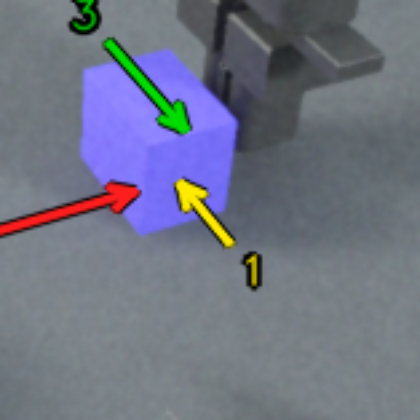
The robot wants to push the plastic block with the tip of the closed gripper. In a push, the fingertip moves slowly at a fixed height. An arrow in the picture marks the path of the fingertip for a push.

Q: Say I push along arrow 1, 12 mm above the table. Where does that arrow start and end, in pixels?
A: From [229, 243] to [181, 184]

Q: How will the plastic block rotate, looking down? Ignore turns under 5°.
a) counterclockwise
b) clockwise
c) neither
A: c
